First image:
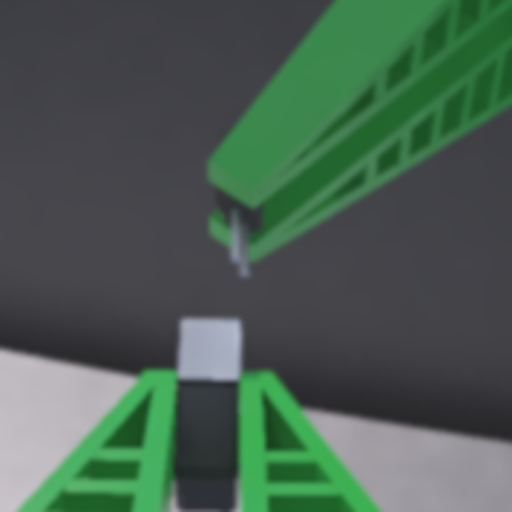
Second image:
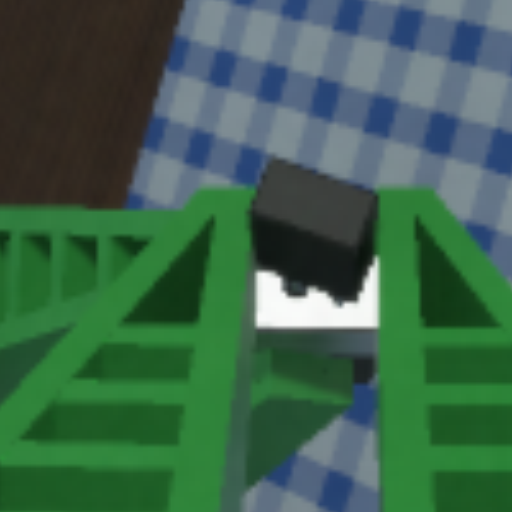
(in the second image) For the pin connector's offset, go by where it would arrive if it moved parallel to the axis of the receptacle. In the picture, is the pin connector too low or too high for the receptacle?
It's too low in the picture.

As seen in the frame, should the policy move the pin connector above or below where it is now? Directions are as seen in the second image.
Above

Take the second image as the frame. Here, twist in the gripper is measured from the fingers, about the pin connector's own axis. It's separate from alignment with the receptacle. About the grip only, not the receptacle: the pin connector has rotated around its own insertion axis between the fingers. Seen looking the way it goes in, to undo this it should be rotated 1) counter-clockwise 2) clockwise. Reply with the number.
1

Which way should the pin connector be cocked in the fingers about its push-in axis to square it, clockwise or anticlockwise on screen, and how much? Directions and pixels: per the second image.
anticlockwise, 20°

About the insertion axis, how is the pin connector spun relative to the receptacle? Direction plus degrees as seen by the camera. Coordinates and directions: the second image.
CW 20°

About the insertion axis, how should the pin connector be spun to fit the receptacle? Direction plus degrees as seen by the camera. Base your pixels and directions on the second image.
CCW 20°

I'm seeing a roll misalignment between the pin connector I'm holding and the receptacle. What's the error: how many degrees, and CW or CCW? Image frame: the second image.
20° CW

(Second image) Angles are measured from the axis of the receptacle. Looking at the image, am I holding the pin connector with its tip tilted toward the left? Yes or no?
No

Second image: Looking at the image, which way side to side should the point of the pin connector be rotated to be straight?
Left

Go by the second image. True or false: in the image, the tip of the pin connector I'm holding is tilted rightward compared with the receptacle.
True
